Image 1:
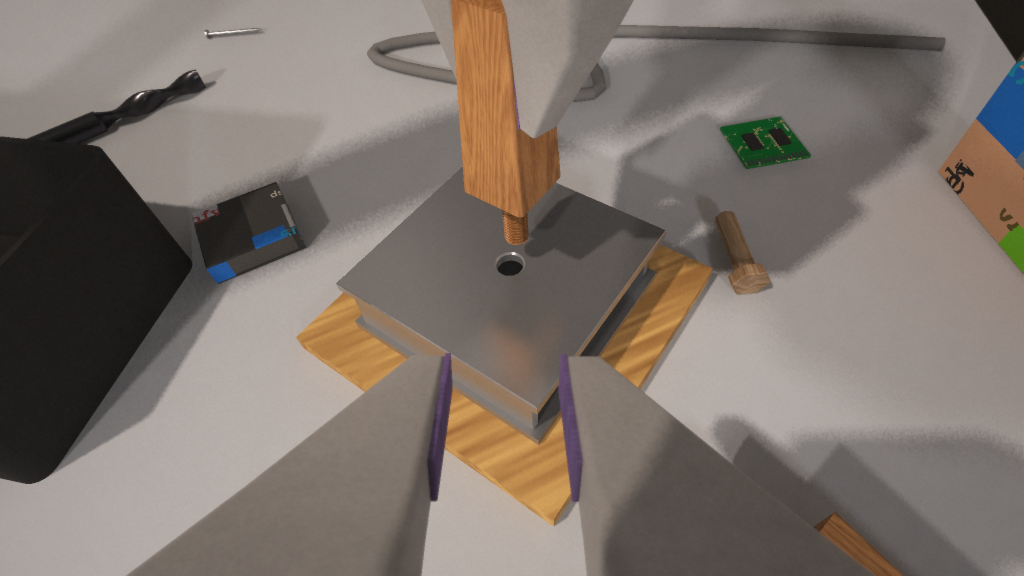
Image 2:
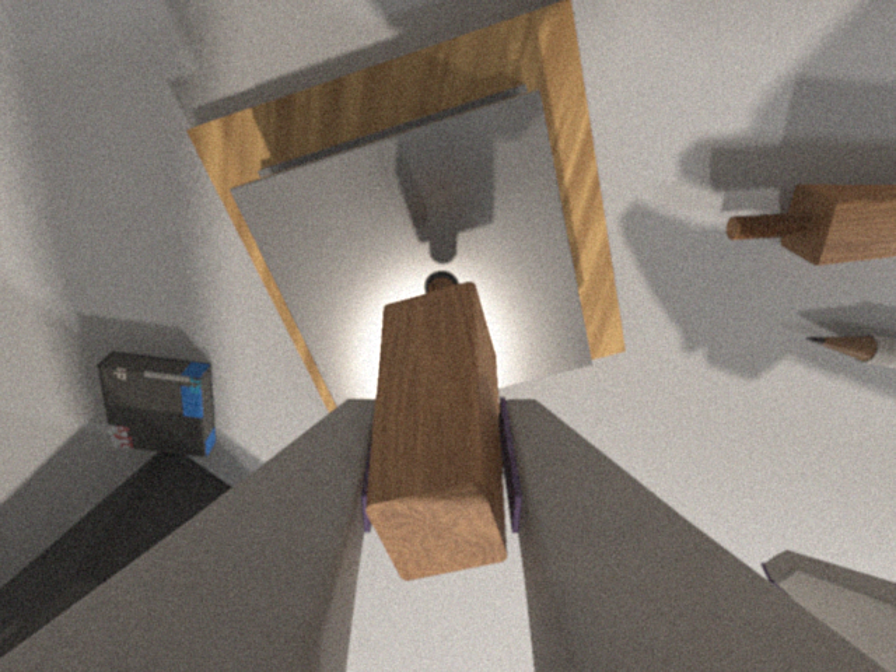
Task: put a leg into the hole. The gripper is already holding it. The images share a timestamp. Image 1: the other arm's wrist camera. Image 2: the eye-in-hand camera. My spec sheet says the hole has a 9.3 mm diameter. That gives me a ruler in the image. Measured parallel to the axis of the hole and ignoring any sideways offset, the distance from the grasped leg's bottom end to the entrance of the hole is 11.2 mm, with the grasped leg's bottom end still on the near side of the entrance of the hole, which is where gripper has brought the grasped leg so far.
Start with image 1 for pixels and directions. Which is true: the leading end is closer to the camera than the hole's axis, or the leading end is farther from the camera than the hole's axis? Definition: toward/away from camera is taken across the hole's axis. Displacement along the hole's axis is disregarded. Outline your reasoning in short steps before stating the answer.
Image 1: leading end at (516, 236), hole at (509, 263)
Image 2: leading end at (441, 291), hole at (441, 287)
Let g be the gap along the axis, d the offset away from image 1's camera, and s the offset to the right in image 1
s ≈ 3.1 mm
In image 1 it looks 8.6 mm out along the axis: 0.63 g + 0.77 d - 0.01 s = 8.6
In image 2 it looks 1.1 mm out along the axis: 0.4 g - 0.51 d - 0.77 s = 1.1
Solving: g = 11.3 mm, d = 2.0 mm
Answer: farther

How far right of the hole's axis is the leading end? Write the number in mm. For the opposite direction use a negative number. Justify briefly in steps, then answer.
Leading end at (516, 236), hole at (509, 263)
Gap along the axis ≈ 11.2 mm
Pushed straight in, it lands at (518, 258)
Its miss has a component of 8.9 px right
Scale that way ≈ 2.91 px/mm
Offset = 8.9 / 2.91 = 3.1 mm
Answer: +3.1
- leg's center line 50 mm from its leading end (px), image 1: (507, 106)
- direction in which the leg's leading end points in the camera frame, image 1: [0.06, 0.60, 0.80]
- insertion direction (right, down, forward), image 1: [0.06, 0.60, 0.80]
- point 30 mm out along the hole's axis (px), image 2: (441, 337)
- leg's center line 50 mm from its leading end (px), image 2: (440, 402)
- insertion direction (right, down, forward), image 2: [-0.01, -0.48, 0.88]
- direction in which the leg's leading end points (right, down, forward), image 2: [-0.01, -0.48, 0.88]
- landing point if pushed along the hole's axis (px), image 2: (441, 275)
